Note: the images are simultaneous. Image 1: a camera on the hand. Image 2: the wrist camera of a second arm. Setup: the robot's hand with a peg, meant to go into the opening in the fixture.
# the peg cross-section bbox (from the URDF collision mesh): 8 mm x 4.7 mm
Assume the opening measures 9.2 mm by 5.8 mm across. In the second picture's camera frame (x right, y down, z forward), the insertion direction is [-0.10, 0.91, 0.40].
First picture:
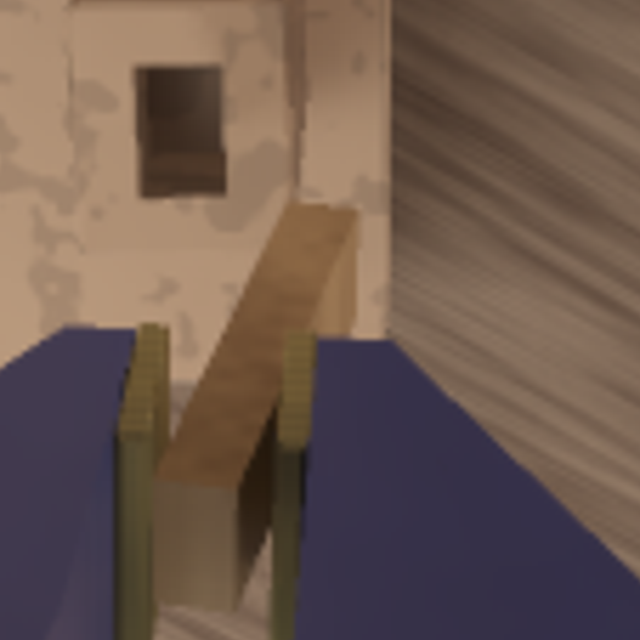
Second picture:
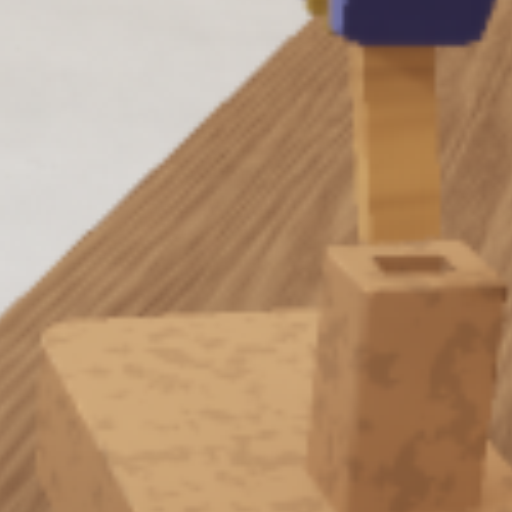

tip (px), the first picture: [321, 260]
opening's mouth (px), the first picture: [180, 132]
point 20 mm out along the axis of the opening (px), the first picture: [155, 247]
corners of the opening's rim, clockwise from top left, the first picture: [133, 66], [222, 65], [226, 196], [139, 197]
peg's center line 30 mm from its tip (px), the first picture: [211, 507]
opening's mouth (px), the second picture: [416, 263]
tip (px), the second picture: [399, 237]
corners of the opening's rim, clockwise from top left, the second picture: [370, 256], [443, 253], [461, 271], [387, 274]
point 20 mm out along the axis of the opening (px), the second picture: [434, 96]
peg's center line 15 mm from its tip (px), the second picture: [394, 100]
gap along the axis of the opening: 0.007 m
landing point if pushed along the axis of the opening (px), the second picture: [393, 296]
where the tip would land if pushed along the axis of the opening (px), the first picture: [324, 220]
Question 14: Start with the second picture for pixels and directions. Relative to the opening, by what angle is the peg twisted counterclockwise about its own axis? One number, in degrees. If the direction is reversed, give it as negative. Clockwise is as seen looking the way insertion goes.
-3
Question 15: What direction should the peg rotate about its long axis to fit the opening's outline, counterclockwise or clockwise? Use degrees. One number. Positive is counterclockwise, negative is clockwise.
3
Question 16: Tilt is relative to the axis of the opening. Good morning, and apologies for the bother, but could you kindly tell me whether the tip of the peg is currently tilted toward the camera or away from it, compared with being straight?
Toward
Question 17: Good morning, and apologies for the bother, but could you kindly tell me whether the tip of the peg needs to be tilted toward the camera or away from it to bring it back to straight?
Away
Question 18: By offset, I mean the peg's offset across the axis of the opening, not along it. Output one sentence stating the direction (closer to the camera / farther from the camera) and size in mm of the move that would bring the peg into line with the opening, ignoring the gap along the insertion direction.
Move it 11 mm farther from the camera.
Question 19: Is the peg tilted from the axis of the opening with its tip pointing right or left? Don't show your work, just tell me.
right
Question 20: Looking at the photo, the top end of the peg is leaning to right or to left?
left
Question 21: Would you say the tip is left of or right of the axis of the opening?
left
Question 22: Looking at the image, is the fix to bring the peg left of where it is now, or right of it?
The fix is to bring it right.
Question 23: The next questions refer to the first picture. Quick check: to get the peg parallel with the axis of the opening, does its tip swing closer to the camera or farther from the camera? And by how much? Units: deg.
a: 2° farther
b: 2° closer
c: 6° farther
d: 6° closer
c
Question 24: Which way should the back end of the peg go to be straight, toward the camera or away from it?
Toward the camera, by 6°.
